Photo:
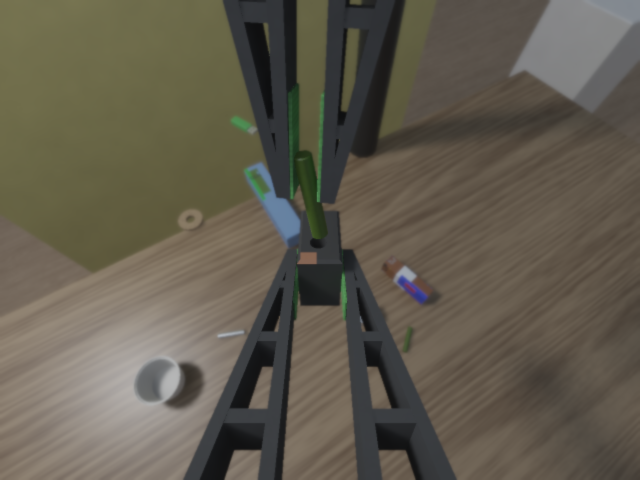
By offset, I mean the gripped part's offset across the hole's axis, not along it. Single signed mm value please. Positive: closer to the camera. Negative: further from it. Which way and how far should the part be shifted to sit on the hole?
-8.6

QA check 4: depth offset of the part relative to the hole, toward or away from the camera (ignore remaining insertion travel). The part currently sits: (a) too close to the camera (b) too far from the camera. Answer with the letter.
a

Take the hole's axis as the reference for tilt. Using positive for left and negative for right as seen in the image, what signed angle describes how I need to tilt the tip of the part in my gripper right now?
10°

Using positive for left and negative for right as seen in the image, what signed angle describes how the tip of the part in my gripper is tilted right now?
-10°

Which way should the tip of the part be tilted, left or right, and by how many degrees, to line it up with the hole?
Left, 10 degrees

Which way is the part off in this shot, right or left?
It's off to the right.

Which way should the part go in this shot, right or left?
It should go left.

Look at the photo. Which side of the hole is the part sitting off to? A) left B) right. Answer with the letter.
B
